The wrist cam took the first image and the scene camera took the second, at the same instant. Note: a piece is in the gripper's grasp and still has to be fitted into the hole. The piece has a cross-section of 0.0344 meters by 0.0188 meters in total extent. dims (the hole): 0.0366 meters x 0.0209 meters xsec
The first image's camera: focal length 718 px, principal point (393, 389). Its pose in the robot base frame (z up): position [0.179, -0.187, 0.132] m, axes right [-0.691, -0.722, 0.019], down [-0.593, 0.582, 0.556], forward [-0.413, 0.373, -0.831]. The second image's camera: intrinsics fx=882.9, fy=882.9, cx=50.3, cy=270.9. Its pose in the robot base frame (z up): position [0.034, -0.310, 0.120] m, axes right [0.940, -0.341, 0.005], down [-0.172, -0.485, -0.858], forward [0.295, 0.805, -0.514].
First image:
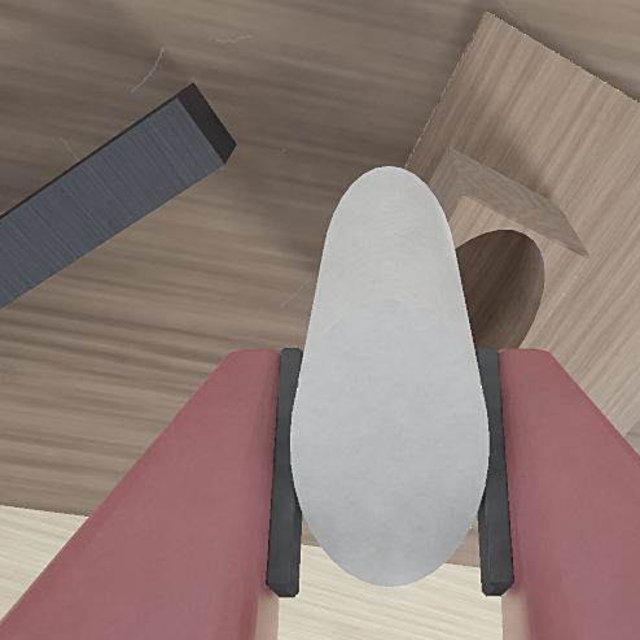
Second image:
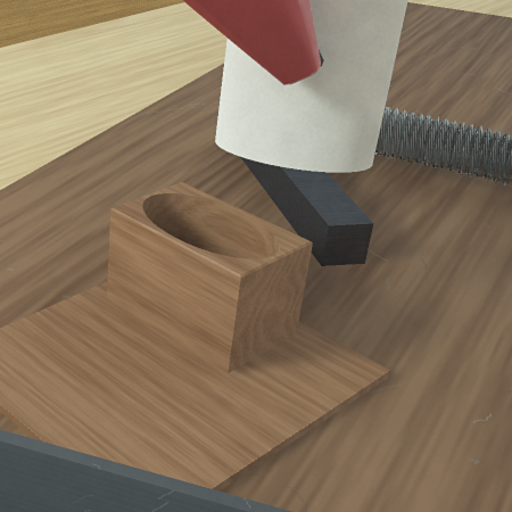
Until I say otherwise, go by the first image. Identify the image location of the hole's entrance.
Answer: (464, 326)
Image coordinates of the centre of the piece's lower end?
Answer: (389, 290)
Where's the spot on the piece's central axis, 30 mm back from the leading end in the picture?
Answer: (389, 417)
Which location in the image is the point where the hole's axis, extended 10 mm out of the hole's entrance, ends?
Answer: (470, 357)
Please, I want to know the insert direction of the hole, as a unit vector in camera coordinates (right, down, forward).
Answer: [-0.02, -0.56, 0.83]
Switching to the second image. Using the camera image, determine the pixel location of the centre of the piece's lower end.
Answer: (291, 151)
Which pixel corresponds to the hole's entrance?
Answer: (208, 223)
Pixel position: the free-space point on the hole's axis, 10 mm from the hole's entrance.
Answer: (212, 183)
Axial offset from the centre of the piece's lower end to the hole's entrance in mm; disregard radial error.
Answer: 15.0 mm
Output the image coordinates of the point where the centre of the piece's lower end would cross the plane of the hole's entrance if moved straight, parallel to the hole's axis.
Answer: (282, 212)
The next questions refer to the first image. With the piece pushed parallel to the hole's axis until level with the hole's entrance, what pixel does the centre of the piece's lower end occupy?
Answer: (387, 248)
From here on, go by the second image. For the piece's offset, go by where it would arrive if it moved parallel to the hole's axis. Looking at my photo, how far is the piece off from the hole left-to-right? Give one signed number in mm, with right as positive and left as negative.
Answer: +16.0 mm
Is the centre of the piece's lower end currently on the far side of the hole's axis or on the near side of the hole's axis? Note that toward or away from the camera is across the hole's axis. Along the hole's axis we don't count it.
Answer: far side
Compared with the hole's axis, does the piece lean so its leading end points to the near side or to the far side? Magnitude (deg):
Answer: near side, 0.7 deg
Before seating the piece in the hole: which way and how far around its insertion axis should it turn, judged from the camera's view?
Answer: clockwise 27.3°
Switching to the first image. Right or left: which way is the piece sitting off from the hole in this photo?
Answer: left
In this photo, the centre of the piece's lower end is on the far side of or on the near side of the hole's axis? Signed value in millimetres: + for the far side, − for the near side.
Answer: -15.7
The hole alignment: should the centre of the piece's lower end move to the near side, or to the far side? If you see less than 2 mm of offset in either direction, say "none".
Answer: far side
